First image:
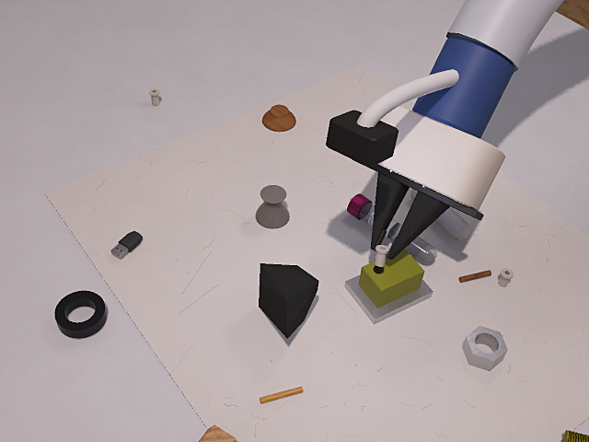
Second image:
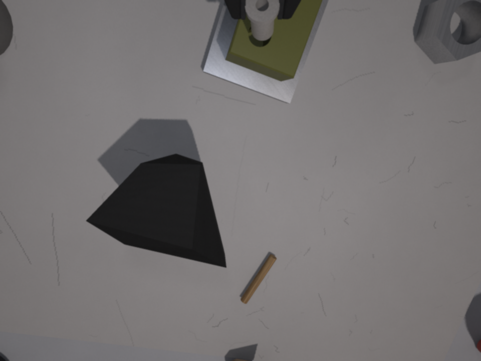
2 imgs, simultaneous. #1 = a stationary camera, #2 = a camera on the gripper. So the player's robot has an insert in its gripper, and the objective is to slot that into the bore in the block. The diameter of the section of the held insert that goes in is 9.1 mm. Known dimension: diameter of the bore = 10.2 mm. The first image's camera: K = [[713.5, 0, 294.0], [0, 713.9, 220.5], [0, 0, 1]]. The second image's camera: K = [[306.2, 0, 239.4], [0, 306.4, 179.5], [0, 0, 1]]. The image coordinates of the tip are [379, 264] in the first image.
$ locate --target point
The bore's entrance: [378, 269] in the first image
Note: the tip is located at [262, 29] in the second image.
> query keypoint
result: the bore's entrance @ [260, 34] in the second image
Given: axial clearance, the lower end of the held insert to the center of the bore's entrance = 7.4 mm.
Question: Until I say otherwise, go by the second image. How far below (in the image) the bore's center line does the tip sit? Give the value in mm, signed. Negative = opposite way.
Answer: -0.3
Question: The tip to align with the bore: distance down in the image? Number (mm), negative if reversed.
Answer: +0.3
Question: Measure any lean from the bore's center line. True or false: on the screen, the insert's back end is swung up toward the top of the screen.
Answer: True
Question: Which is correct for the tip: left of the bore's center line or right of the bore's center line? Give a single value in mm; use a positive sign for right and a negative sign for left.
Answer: -0.2
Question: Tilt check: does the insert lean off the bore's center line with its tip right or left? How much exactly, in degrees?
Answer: 10° right
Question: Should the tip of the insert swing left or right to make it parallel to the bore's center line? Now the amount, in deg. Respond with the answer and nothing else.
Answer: 10° left
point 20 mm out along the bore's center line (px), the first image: [381, 255]
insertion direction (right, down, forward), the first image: [-0.05, 0.68, 0.73]
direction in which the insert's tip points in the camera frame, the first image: [-0.10, 0.89, 0.45]
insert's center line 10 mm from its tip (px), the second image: [262, 15]
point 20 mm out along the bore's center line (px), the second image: [268, 23]
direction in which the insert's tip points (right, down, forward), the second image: [0.08, 0.04, 1.00]
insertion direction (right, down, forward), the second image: [-0.10, -0.25, 0.96]
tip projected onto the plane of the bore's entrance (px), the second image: [259, 33]
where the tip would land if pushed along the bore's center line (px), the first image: [378, 269]
